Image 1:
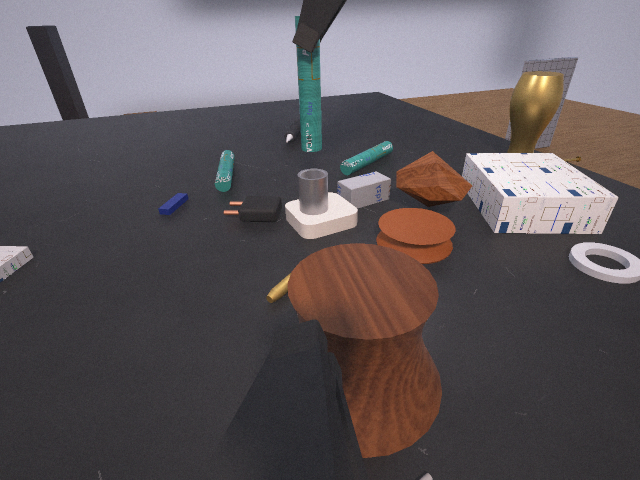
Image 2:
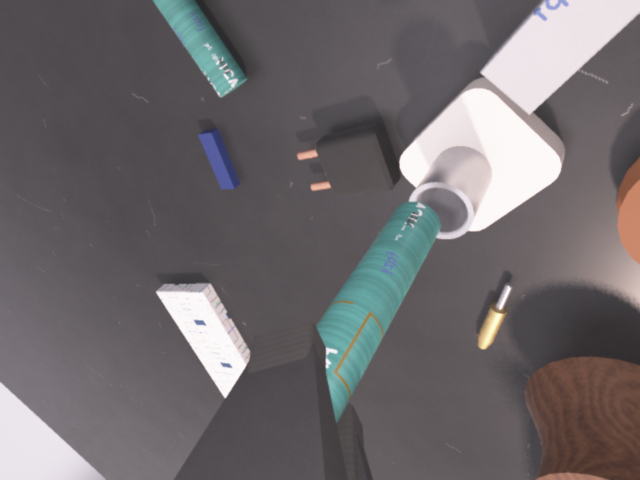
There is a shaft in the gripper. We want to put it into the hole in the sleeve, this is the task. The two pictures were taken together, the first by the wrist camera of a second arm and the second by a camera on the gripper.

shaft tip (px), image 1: [311, 148]
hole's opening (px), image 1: [312, 174]
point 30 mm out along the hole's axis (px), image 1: [311, 139]
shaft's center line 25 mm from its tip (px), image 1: [310, 118]
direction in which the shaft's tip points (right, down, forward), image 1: [0.03, 0.84, 0.54]
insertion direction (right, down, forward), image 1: [0.03, 0.84, 0.54]
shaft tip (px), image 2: [416, 222]
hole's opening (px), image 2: [440, 211]
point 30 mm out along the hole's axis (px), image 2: [415, 255]
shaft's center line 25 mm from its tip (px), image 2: [391, 263]
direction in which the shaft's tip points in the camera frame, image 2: [0.46, -0.55, 0.69]
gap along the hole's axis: 20 mm
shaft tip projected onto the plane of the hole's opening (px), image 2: [432, 195]
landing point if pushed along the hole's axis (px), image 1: [312, 170]

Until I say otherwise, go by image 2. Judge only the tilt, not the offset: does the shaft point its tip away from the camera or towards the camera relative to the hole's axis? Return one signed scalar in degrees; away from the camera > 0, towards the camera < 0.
0

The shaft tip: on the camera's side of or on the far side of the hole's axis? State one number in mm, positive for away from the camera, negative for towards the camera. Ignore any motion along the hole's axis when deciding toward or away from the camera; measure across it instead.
-5

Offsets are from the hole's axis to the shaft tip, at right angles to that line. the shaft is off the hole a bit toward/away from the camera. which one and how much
toward, 5 mm

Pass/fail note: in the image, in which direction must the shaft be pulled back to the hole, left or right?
Right
